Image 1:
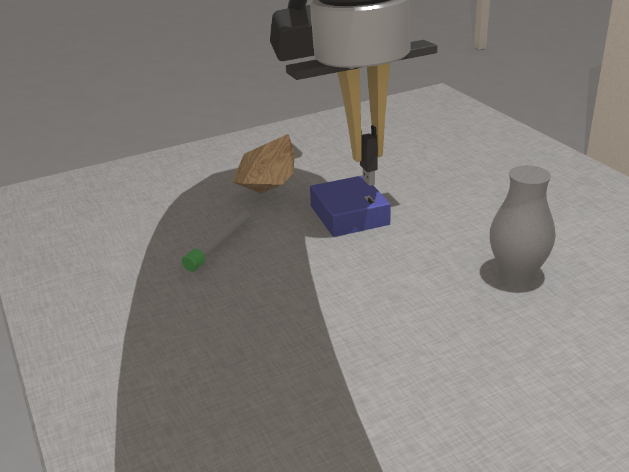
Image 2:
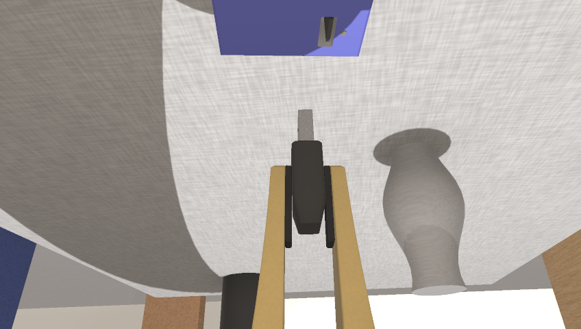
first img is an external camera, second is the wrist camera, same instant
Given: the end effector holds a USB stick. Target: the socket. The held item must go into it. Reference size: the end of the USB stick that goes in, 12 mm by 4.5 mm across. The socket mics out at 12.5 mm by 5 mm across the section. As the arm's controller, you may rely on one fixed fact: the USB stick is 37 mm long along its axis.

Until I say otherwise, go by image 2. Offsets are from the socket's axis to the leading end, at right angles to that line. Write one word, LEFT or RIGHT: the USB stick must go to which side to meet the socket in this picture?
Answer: RIGHT
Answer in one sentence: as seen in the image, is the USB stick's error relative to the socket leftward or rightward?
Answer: Its error is leftward.
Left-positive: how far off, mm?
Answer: 9.0 mm
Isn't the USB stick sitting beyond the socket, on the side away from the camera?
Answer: Yes
